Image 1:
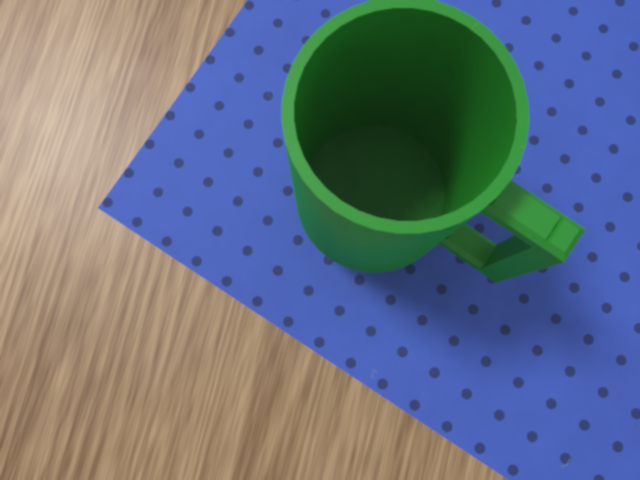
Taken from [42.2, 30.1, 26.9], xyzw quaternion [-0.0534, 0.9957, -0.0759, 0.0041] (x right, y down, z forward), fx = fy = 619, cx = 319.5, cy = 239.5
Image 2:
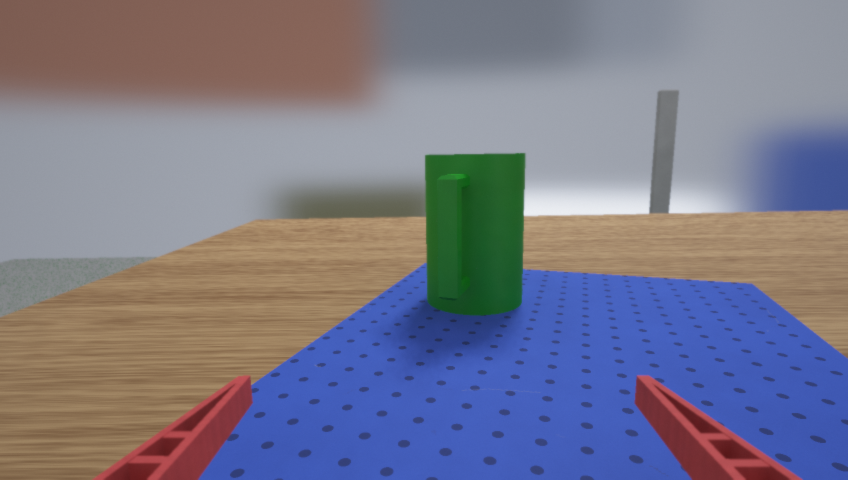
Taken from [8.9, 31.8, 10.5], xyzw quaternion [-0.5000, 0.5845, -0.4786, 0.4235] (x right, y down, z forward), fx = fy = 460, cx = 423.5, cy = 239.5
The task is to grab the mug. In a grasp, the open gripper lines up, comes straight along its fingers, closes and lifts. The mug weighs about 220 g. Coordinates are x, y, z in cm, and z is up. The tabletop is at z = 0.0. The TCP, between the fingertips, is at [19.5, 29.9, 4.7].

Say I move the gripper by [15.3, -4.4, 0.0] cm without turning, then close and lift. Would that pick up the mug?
No

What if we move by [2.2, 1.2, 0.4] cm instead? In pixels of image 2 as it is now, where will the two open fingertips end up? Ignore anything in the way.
[224, 344] and [553, 343]

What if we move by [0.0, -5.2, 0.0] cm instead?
[449, 373] and [816, 372]
